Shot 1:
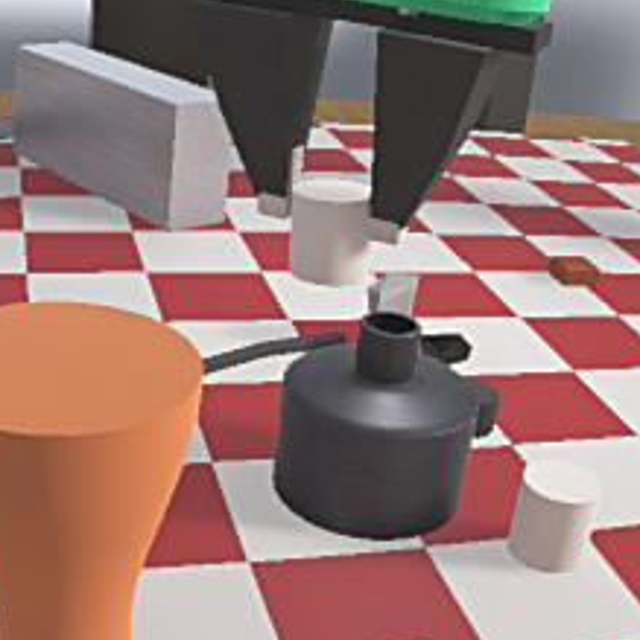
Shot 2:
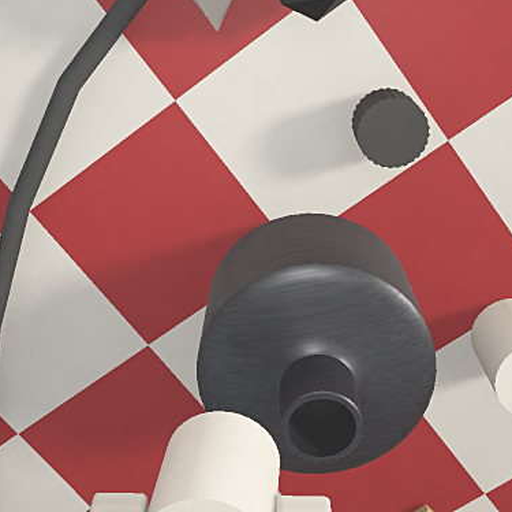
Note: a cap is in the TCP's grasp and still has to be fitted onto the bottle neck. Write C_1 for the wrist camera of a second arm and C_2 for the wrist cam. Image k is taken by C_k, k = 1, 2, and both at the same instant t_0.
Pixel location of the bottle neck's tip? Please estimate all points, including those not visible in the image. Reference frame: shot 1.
[391, 323]
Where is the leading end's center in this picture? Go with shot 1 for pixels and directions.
[328, 272]
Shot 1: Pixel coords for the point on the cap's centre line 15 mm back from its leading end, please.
[331, 217]
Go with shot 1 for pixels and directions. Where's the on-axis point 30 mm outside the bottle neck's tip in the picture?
[407, 214]
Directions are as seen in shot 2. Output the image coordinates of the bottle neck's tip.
[321, 428]
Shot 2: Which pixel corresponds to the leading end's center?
[223, 459]
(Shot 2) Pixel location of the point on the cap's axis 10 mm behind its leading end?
[215, 497]
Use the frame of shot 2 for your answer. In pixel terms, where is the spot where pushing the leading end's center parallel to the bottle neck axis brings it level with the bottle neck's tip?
[226, 426]
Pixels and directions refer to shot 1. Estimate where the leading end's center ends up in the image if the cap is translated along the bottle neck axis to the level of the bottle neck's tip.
[324, 306]
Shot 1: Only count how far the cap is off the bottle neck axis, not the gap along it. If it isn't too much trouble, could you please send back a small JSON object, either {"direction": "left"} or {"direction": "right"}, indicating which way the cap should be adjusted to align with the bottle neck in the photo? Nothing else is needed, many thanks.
{"direction": "right"}
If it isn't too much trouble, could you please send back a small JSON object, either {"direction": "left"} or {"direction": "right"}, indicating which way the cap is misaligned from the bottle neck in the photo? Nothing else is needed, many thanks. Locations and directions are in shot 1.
{"direction": "left"}
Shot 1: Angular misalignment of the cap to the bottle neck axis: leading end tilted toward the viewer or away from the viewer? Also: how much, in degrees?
1.1° toward
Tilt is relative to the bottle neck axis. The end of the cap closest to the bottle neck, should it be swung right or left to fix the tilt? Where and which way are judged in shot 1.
It should be swung left.
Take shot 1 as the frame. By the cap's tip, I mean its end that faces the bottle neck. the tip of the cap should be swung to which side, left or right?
left
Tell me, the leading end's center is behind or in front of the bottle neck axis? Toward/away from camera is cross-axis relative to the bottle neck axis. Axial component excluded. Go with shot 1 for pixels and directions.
behind
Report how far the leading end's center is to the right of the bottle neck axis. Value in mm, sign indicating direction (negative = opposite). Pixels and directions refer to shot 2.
-18.8
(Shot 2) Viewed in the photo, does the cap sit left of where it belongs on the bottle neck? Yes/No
Yes
